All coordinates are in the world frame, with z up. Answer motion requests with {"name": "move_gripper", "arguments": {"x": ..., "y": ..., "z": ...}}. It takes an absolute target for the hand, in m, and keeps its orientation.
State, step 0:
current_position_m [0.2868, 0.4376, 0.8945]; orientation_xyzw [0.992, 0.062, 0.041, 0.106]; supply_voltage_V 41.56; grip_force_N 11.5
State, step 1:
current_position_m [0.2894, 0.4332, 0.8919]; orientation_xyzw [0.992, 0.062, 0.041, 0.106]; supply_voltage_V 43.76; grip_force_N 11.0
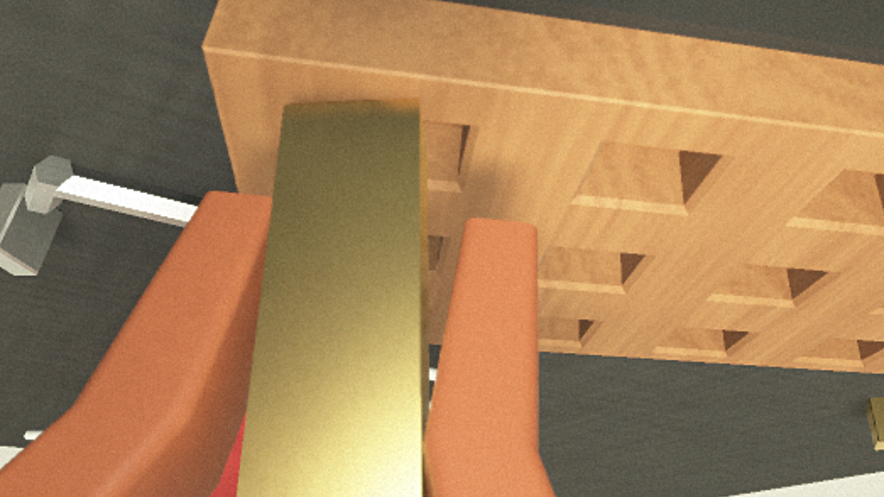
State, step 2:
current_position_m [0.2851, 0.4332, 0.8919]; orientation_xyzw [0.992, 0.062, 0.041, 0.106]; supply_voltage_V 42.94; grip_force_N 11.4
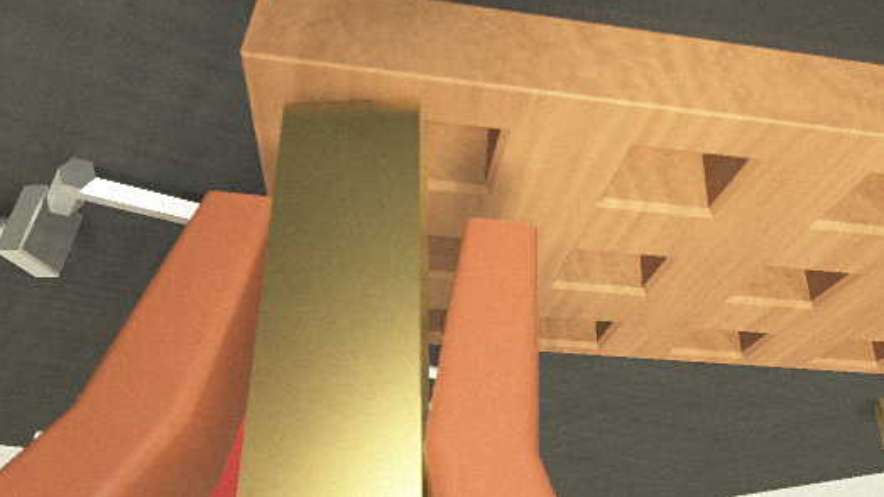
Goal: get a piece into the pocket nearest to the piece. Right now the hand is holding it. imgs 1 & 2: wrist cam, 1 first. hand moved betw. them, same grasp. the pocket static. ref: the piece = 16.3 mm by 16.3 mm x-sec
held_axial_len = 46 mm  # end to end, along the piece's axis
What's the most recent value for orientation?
[0.992, 0.062, 0.041, 0.106]
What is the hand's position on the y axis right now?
0.4332
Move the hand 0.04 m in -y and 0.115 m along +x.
{"name": "move_gripper", "arguments": {"x": 0.4001, "y": 0.3932, "z": 0.8919}}
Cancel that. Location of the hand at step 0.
[0.2868, 0.4376, 0.8945]
